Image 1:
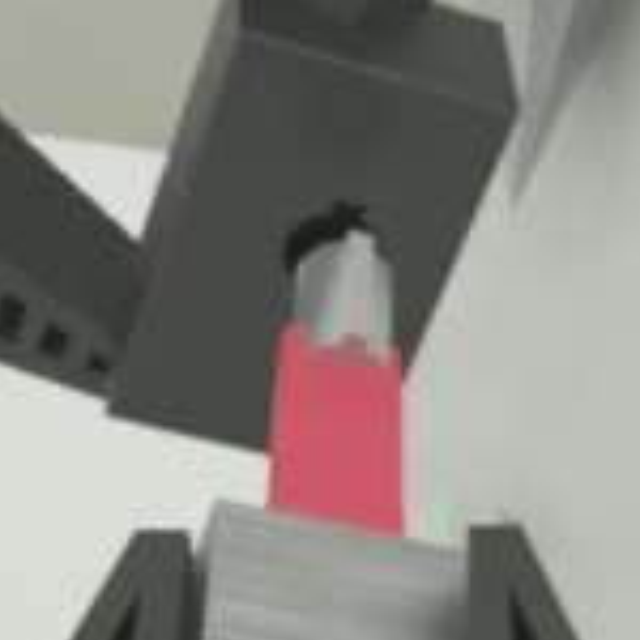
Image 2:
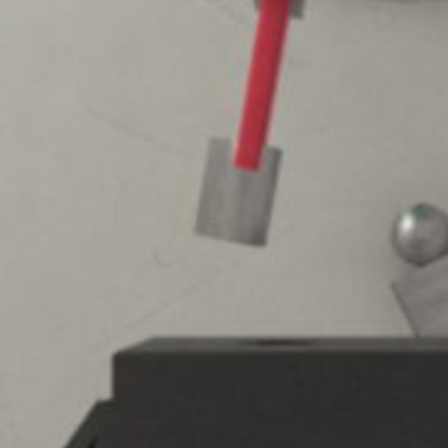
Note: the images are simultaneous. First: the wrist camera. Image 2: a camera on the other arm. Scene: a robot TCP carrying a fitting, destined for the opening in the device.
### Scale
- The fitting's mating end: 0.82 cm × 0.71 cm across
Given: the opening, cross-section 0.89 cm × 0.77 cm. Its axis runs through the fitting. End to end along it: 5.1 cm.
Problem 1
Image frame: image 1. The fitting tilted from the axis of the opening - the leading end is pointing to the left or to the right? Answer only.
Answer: Right
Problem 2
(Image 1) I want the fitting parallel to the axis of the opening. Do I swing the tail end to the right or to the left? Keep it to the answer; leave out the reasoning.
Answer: Right
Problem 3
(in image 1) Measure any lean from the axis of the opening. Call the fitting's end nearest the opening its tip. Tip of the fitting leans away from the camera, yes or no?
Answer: No
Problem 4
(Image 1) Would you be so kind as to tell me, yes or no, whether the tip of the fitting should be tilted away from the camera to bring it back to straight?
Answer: Yes
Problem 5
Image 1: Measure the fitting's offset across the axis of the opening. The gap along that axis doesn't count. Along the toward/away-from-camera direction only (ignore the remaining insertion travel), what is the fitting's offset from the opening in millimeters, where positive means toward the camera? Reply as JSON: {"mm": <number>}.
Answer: {"mm": 5.6}
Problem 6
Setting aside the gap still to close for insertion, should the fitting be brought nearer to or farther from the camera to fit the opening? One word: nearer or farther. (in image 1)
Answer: farther
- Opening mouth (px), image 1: (332, 258)
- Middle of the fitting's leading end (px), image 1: (343, 275)
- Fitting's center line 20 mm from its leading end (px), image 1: (336, 470)
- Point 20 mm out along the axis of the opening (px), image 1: (341, 402)
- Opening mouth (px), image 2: (284, 342)
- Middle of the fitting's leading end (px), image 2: (234, 242)
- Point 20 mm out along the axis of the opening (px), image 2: (284, 167)
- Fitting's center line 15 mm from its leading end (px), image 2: (258, 111)
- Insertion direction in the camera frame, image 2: [0.00, 1.00, 0.02]
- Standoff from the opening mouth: 0.0115 m
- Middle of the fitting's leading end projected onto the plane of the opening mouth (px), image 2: (235, 343)
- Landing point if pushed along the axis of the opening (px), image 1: (338, 198)
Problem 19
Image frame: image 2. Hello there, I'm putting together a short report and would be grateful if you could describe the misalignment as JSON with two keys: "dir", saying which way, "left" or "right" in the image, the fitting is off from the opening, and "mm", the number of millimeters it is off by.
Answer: {"dir": "left", "mm": 5.6}
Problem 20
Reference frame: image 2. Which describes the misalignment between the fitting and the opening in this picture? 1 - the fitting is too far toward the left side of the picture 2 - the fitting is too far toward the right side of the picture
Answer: 1
